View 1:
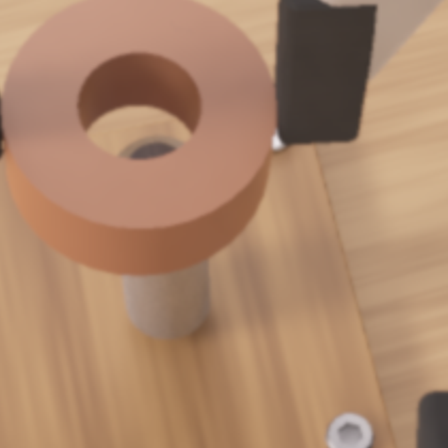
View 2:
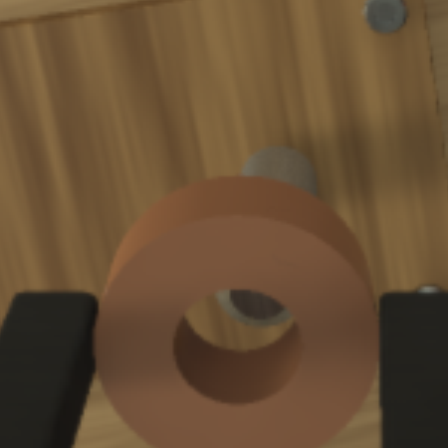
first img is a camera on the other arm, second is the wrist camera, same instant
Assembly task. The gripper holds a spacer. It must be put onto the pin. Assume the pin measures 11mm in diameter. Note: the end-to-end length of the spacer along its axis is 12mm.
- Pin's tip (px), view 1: [156, 169]
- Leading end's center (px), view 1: [138, 157]
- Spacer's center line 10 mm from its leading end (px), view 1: [139, 113]
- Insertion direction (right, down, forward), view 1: [0.01, 0.50, 0.86]
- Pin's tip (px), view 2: [259, 292]
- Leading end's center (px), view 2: [241, 297]
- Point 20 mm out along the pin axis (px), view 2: [244, 379]
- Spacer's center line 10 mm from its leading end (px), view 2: [238, 339]
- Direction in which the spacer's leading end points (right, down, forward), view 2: [-0.06, -0.31, 0.95]
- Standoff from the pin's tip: 2.2 mm
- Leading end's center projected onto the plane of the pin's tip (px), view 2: [242, 289]
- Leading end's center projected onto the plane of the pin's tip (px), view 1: [139, 167]

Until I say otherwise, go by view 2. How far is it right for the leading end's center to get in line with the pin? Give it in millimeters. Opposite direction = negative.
2.0

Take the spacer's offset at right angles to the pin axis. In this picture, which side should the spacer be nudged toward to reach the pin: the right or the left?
It should be nudged toward the right.

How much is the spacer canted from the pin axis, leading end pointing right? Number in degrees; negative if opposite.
-3

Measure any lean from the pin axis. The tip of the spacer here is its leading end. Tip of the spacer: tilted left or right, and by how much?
Left by 3°

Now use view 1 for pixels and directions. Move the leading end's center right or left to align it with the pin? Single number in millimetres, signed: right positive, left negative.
1.9

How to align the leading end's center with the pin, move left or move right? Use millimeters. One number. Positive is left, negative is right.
-1.9
